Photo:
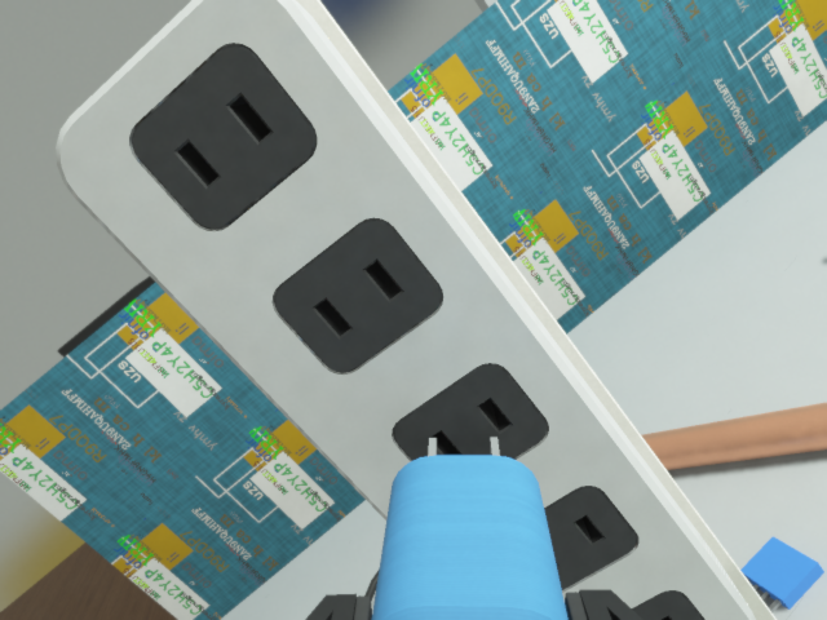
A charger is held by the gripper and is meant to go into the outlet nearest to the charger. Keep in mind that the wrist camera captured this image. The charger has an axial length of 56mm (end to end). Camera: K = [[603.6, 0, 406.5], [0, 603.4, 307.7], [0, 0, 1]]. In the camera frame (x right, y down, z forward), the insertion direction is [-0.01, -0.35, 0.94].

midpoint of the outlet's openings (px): [470, 432]

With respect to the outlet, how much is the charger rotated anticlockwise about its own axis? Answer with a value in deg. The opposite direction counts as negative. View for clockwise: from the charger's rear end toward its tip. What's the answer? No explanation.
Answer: -34.7

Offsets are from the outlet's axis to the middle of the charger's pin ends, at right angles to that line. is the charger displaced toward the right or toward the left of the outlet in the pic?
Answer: toward the left

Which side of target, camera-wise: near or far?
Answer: Far.
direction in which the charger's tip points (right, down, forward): [0.07, -0.35, 0.94]

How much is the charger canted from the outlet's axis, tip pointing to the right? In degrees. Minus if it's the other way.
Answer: 4.3

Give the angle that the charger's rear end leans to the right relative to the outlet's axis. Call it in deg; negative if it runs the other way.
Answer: -4.3
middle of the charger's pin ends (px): [463, 449]
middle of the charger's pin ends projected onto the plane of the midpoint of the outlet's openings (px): [462, 444]
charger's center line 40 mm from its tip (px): [468, 601]

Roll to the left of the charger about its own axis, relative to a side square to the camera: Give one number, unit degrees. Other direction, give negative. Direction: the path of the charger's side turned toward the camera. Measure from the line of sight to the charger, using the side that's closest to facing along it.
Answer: -0.3
